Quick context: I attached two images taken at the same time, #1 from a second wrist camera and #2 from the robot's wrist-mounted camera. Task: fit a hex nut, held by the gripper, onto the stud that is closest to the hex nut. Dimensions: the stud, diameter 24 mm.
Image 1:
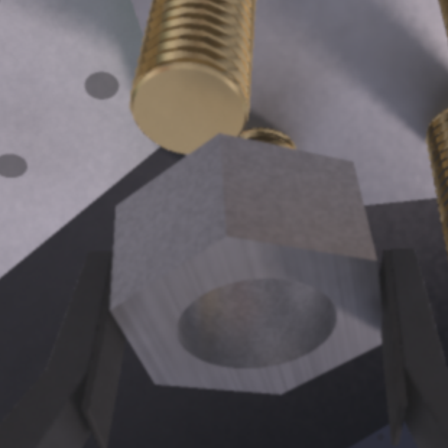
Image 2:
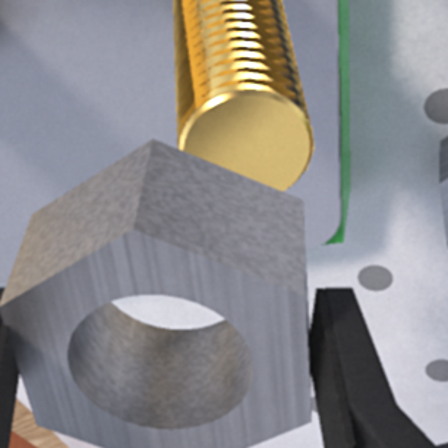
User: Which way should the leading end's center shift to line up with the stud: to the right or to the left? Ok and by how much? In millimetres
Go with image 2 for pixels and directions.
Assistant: 12.8 mm right
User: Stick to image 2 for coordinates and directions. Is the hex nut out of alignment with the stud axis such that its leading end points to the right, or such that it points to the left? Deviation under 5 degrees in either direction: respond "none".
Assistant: Right
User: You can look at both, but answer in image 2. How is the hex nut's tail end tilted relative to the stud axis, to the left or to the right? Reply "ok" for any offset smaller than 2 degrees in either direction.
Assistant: Left
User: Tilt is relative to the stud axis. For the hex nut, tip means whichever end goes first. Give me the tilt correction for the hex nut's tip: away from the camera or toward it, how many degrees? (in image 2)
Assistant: Toward the camera, 1.7°
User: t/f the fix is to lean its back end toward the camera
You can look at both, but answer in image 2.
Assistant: false
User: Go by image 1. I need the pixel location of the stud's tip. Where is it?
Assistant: (189, 113)
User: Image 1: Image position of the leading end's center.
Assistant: (248, 226)
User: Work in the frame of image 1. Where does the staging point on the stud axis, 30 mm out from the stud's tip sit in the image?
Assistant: (173, 226)
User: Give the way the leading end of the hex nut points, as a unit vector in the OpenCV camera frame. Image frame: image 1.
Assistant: [-0.14, -0.74, 0.65]
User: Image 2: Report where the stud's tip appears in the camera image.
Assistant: (246, 151)
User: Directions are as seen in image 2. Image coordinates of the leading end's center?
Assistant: (174, 267)
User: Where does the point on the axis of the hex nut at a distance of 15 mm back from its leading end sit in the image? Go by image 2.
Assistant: (163, 337)
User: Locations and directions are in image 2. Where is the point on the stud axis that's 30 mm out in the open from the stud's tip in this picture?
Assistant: (261, 264)
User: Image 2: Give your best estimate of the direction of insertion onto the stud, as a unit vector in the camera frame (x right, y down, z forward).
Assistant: [0.00, -0.65, 0.76]
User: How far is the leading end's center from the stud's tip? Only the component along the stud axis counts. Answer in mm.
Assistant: 30.4 mm
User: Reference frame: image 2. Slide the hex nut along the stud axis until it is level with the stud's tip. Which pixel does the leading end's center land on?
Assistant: (171, 153)
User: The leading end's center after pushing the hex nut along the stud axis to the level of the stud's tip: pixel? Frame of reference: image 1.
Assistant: (254, 112)
